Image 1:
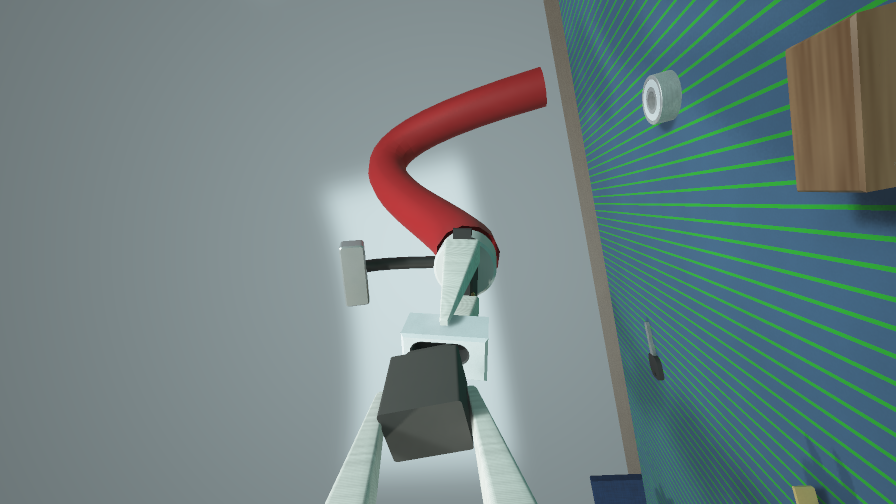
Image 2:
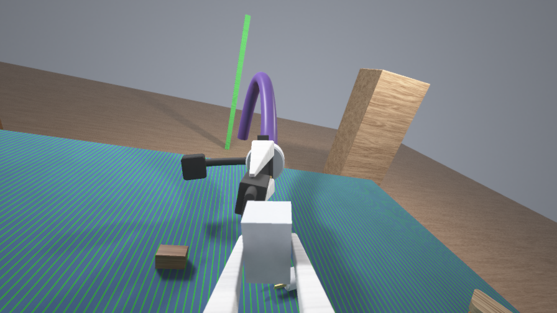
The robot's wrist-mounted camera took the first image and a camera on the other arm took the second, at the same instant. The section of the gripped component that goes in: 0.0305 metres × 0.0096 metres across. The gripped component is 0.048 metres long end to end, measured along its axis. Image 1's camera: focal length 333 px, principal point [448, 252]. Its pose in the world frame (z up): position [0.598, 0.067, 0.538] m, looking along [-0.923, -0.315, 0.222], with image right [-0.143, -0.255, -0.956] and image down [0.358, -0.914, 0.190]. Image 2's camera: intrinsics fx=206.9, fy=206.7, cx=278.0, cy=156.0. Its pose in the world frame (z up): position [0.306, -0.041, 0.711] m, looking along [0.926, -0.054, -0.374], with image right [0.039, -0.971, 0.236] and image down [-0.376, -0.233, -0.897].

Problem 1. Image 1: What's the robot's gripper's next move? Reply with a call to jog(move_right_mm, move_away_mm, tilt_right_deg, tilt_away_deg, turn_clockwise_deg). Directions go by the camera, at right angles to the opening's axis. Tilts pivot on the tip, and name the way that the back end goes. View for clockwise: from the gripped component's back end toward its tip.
jog(4.6, 16.9, -8, 2, 12)

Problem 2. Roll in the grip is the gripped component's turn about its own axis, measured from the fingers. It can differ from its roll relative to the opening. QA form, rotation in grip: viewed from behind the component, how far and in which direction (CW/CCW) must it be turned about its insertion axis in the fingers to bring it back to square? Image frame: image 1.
12° CW

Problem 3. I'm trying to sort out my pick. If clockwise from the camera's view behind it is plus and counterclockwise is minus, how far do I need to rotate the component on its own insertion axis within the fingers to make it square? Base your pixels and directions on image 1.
12°

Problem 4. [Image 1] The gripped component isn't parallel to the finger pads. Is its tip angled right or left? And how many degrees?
Right, 4 degrees
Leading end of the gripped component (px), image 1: [430, 353]
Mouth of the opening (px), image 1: [439, 353]
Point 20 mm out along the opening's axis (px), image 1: [433, 376]
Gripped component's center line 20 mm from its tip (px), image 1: [429, 381]
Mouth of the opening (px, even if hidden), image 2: [265, 226]
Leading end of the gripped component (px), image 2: [247, 207]
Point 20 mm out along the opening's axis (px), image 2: [267, 210]
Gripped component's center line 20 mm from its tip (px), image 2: [251, 198]
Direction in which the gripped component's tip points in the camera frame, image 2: [-0.04, 0.23, -0.97]
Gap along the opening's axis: 23 mm
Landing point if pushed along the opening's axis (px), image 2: [242, 225]
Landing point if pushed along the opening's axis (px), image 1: [437, 329]
